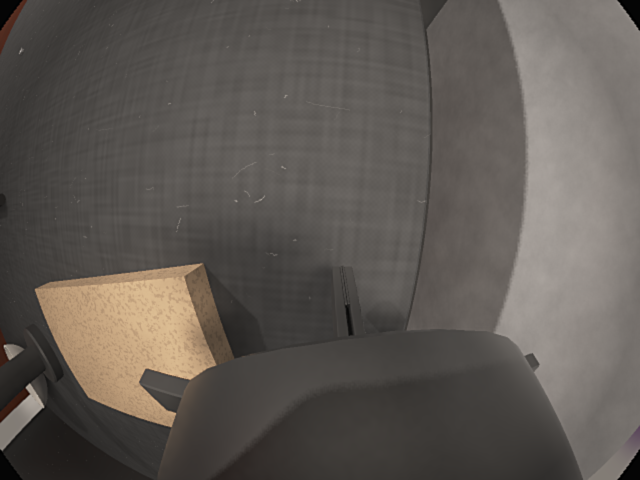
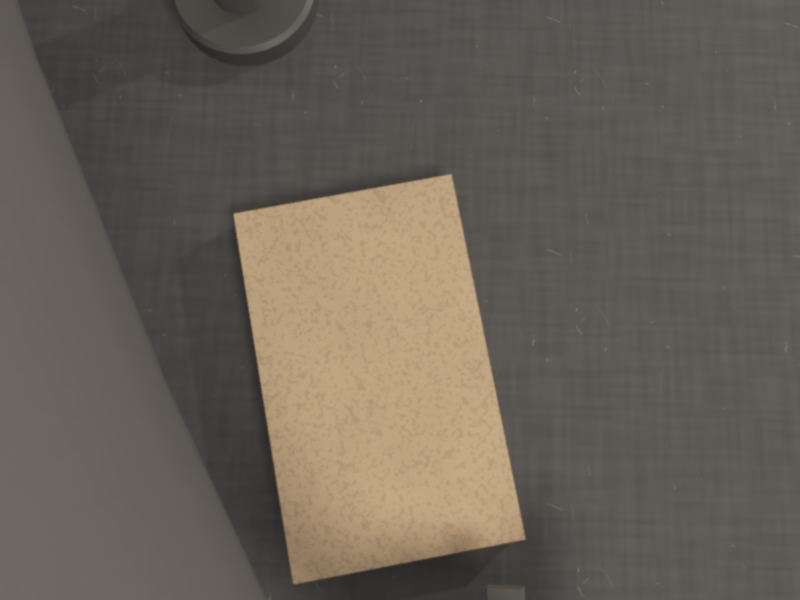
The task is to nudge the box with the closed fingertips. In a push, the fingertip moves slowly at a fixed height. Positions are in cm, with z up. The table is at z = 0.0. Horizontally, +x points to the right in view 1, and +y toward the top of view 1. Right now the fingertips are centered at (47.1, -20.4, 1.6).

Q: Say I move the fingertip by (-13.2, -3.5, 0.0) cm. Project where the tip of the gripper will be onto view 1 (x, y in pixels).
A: (126, 321)

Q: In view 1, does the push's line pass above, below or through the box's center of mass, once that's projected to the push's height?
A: Above it

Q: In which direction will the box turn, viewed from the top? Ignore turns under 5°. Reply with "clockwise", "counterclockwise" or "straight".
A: counterclockwise

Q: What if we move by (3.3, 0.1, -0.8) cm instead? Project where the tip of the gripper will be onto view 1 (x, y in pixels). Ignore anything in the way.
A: (405, 270)

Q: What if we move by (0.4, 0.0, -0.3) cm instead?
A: (348, 277)

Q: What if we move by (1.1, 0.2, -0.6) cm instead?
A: (363, 271)
